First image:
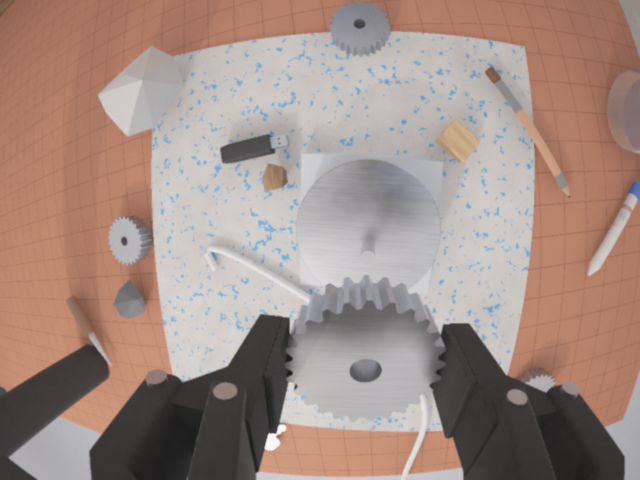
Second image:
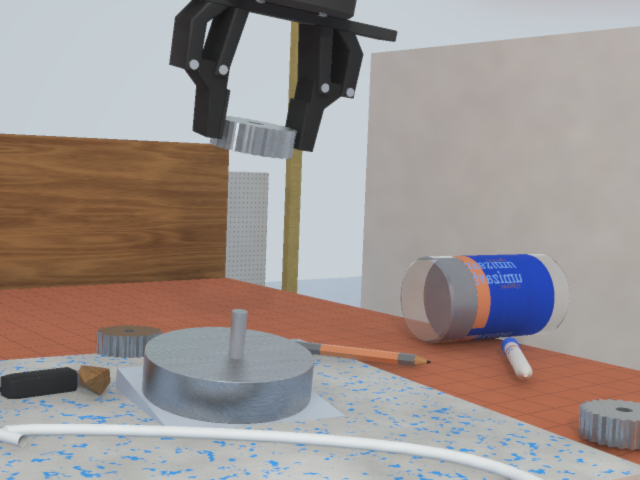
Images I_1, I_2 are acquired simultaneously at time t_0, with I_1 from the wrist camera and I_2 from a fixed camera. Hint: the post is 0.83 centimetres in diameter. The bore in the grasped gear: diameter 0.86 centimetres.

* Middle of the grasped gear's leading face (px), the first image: (363, 340)
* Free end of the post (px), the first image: (367, 257)
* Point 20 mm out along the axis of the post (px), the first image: (367, 271)
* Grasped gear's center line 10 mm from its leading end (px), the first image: (365, 361)
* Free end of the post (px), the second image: (239, 311)
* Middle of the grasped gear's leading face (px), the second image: (250, 150)
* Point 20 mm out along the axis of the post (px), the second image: (242, 274)
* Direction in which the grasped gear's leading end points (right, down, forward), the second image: [-0.19, 0.97, 0.18]
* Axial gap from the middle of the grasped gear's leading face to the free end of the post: 86 mm
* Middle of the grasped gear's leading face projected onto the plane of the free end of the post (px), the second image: (237, 309)
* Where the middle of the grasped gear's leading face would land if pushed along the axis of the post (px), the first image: (368, 252)
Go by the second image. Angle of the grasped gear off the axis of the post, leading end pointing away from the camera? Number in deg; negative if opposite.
0
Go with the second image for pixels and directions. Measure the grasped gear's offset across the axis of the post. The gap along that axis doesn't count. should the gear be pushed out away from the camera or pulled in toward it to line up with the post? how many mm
pulled in toward the camera, 3 mm
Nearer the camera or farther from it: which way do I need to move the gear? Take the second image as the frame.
Nearer the camera.
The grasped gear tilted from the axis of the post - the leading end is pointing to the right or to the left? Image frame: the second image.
Left
